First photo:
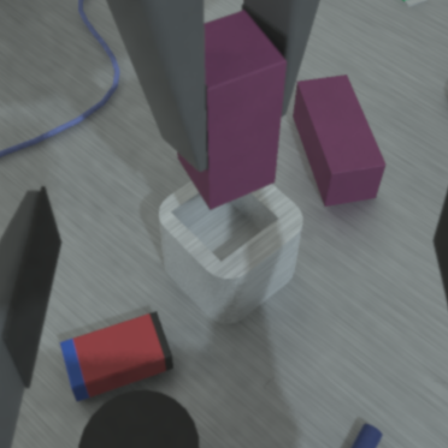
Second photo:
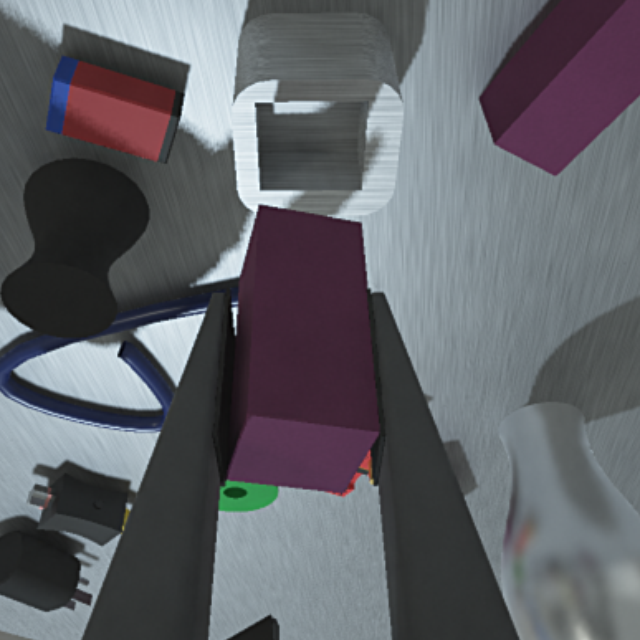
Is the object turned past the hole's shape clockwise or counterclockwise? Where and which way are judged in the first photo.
clockwise
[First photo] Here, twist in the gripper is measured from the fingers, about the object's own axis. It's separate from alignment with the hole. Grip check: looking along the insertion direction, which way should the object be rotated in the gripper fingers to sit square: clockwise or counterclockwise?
Counterclockwise
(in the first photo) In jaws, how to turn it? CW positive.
-14°
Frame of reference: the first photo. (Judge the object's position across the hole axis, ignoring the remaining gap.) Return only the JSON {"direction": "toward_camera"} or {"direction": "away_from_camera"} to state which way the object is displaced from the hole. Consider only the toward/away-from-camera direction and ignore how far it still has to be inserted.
{"direction": "toward_camera"}
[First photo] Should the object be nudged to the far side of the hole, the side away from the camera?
Yes
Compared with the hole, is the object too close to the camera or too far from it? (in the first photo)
Too close
